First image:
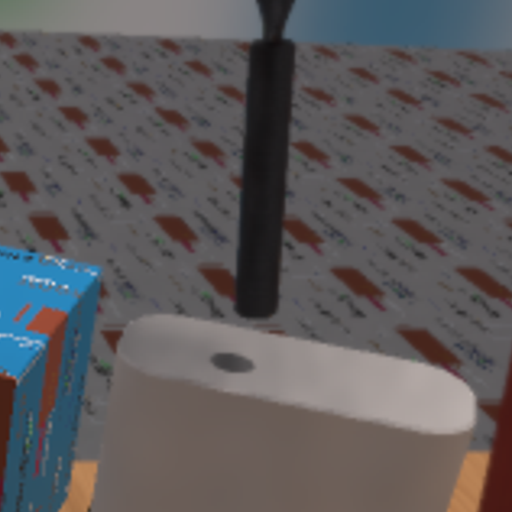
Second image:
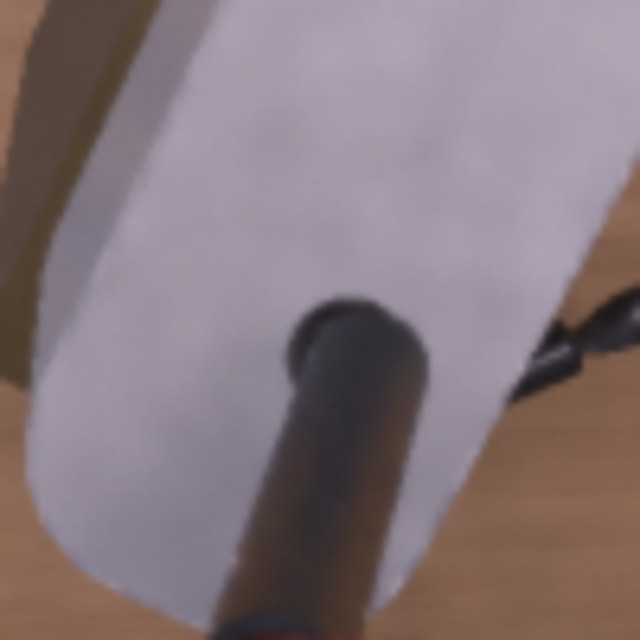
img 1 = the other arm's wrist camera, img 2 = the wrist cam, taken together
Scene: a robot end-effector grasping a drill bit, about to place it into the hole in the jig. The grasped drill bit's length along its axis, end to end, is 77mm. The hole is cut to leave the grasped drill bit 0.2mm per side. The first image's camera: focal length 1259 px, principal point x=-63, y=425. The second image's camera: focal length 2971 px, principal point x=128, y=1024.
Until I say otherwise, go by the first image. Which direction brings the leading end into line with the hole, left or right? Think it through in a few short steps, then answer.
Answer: Leading end at x=255, y=314, hole at x=231, y=362
Gap along the axis ≈ 7.4 mm
Pushed straight in, it lands at x=244, y=364
Its miss has a component of 12.5 px right
Scale that way ≈ 7.59 px/mm
Offset = 12.5 / 7.59 = 1.6 mm
=> Left
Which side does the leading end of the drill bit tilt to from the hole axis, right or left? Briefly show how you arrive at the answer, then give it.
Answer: Leading end at x=255, y=314
30 mm back along its center line: x=270, y=80
If it were straight, that would be at x=305, y=88
The difference has a component of 36.6 px left
At about 8.4 px/mm, that's 36.6 / 8.4 = 4.4 mm
Its rear end leans asin(4.4 / 30) = 8° that way, so its leading end points right
=> Right
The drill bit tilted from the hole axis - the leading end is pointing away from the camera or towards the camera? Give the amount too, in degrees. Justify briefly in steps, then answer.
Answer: If it were straight, the drill bit would be seen about 67° from end-on
It's seen about 75° from end-on
Its rear end leans 75 - 67 = 8° away from the camera, so its leading end points towards the camera
=> Towards, 8 degrees
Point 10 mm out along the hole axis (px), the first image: x=246, y=294
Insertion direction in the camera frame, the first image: [-0.08, 0.87, 0.50]
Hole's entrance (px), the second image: x=347, y=358
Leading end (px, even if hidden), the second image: x=369, y=365
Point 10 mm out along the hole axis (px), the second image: x=362, y=415
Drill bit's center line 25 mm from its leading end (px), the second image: x=301, y=581
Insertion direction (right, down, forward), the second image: [0.00, -0.46, 0.89]
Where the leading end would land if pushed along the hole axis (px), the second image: x=358, y=325
